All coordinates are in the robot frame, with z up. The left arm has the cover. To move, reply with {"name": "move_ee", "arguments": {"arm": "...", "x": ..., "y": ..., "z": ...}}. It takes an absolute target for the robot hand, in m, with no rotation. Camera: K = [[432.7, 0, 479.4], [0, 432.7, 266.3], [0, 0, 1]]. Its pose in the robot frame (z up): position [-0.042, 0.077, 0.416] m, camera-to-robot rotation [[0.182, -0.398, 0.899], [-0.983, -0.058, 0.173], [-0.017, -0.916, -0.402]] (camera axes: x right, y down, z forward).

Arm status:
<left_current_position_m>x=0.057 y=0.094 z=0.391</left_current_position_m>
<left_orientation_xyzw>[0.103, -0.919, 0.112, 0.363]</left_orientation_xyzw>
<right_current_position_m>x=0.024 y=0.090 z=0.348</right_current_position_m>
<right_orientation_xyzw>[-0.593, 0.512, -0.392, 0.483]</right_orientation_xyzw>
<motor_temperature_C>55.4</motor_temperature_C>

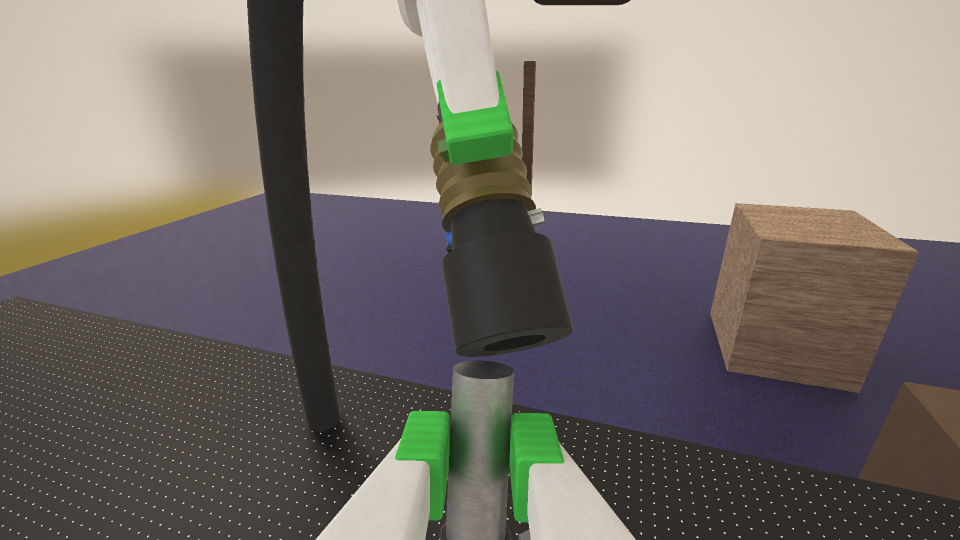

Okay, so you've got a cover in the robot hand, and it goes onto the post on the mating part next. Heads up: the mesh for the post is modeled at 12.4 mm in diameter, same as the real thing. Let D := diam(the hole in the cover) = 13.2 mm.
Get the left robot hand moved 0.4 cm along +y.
{"name": "move_ee", "arguments": {"arm": "left", "x": 0.057, "y": 0.098, "z": 0.391}}
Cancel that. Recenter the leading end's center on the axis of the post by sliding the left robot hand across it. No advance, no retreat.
{"name": "move_ee", "arguments": {"arm": "left", "x": 0.056, "y": 0.100, "z": 0.391}}
